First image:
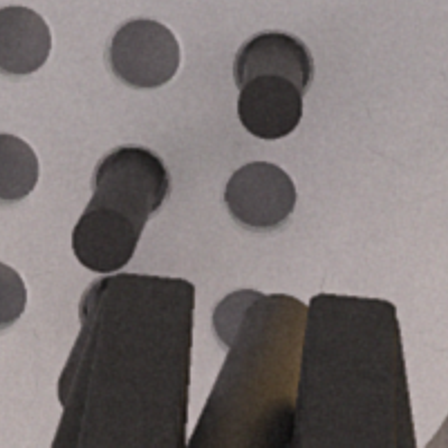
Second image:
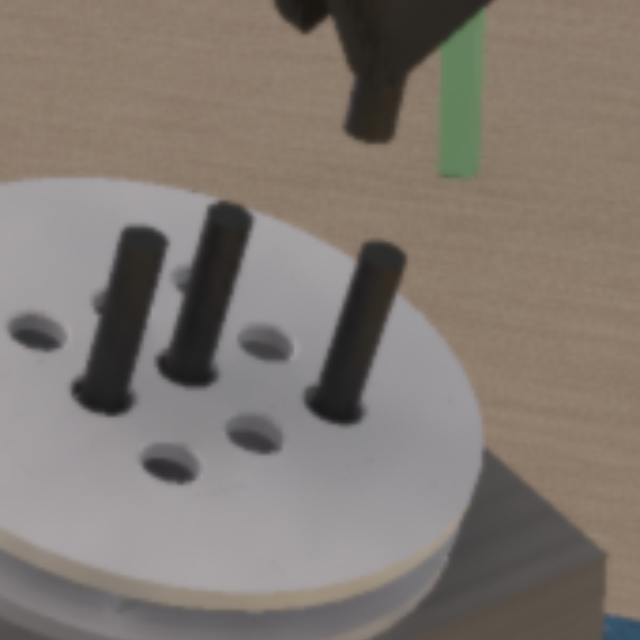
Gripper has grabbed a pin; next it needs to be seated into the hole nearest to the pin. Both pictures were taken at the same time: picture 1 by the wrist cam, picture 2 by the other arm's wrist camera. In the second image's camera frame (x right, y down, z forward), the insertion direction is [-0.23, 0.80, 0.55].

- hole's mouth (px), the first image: (260, 198)
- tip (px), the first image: (279, 332)
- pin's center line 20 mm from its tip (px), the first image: (243, 435)
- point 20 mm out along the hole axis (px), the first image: (255, 251)
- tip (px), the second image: (368, 131)
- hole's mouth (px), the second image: (255, 431)
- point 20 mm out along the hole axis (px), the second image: (297, 293)
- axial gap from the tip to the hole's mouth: 43.0 mm
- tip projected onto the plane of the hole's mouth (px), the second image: (271, 441)
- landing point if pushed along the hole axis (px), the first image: (283, 195)
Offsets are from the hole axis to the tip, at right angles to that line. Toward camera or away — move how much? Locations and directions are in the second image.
1.0 mm away from the camera.
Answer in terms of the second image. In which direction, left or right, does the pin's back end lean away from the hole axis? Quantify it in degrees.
left, 4°
